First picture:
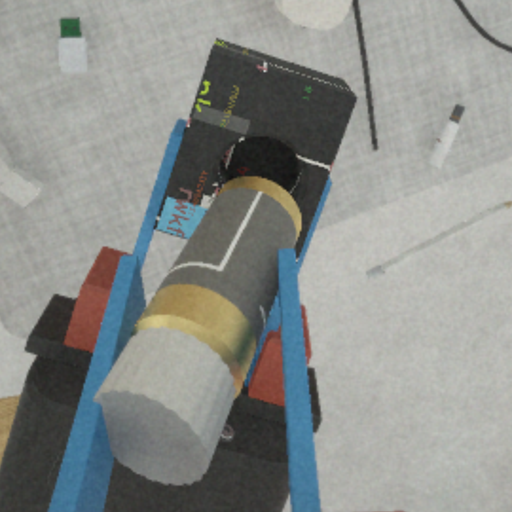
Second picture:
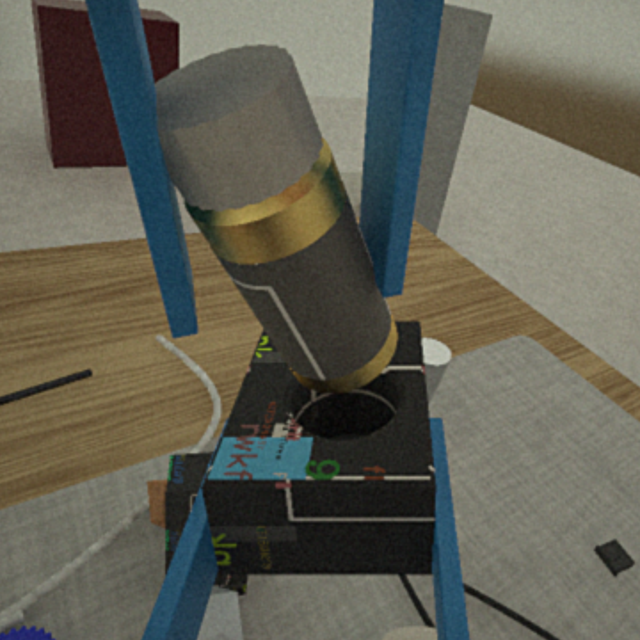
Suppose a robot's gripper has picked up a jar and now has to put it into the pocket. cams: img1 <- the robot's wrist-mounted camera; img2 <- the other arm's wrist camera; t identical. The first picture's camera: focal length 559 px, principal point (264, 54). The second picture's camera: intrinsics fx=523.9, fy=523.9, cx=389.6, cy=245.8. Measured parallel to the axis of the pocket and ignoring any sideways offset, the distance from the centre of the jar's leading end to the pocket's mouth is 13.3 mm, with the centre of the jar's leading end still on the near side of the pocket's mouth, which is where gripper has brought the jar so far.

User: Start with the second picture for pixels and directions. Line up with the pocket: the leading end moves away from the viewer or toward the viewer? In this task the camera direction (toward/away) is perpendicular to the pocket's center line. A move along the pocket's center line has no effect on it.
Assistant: Away
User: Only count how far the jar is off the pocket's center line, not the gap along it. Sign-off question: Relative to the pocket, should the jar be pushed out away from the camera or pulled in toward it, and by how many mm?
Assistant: Out away from the camera, 2.4 mm
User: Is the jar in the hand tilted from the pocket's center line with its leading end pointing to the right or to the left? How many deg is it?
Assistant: Right, 15°
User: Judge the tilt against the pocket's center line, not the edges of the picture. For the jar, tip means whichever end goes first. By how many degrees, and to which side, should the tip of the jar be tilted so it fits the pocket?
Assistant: 15° to the left
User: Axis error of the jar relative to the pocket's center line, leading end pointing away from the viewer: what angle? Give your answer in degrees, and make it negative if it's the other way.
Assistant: +18
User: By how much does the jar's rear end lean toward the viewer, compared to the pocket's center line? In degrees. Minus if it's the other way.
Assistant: +18
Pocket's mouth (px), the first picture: (260, 179)
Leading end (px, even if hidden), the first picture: (260, 209)
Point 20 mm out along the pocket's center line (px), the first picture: (260, 211)
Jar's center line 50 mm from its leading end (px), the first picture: (170, 391)
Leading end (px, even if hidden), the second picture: (345, 349)
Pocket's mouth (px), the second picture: (345, 393)
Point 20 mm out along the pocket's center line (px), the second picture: (341, 314)
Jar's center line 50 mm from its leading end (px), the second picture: (240, 139)
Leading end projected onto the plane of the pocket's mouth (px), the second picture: (347, 401)
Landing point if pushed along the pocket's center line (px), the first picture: (260, 188)
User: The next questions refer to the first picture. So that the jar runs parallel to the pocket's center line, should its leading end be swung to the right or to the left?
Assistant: Left
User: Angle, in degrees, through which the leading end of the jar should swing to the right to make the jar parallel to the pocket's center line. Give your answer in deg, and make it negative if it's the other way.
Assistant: -19
